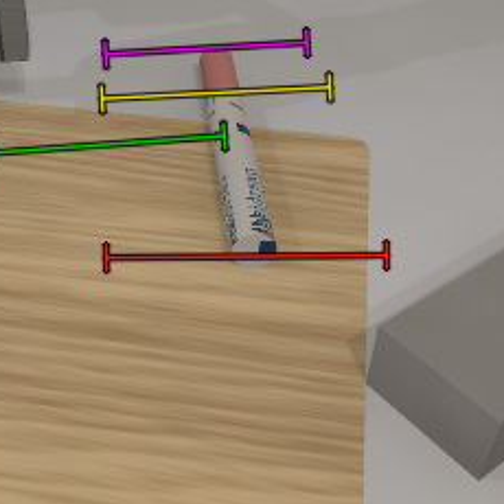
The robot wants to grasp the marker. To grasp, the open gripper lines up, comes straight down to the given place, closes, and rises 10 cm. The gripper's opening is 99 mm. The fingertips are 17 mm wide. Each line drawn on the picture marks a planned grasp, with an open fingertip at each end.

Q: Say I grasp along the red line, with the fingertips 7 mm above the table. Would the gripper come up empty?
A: No.
